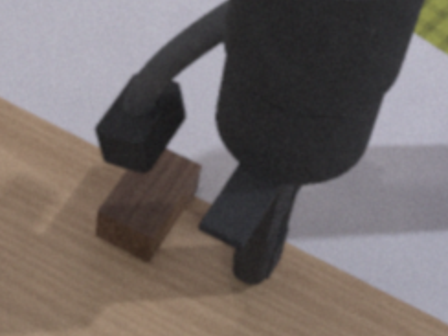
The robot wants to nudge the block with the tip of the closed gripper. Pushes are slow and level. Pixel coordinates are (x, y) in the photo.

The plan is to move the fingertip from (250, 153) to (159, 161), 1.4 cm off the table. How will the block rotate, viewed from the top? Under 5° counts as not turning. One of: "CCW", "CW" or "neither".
CCW
